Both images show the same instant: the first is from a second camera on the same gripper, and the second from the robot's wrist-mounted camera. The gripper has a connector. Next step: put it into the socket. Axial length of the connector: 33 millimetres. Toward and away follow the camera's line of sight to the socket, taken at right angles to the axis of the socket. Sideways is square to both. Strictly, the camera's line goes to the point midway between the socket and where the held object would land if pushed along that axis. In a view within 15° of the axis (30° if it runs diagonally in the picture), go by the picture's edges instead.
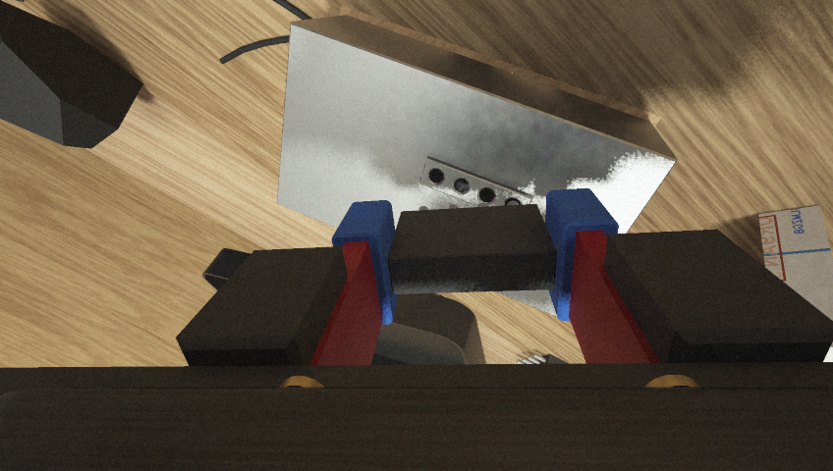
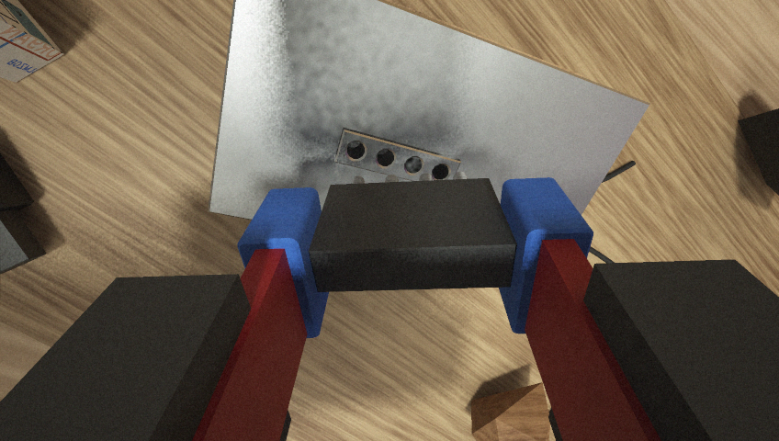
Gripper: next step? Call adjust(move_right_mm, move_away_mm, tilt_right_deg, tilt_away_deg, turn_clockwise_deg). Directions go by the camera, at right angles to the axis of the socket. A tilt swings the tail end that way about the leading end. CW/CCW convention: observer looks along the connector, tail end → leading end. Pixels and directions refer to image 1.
adjust(-0.2, 0.0, -10, 6, 22)
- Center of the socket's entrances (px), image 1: [473, 191]
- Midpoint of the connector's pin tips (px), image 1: [467, 208]
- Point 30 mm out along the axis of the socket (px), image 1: [452, 243]
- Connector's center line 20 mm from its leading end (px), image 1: [469, 243]
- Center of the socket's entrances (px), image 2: [400, 162]
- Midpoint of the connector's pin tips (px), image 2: [408, 179]
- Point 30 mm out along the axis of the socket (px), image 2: [429, 218]
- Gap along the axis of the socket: 11 mm
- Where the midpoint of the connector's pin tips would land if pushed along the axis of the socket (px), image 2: [399, 162]
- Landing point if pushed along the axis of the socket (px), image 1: [474, 191]
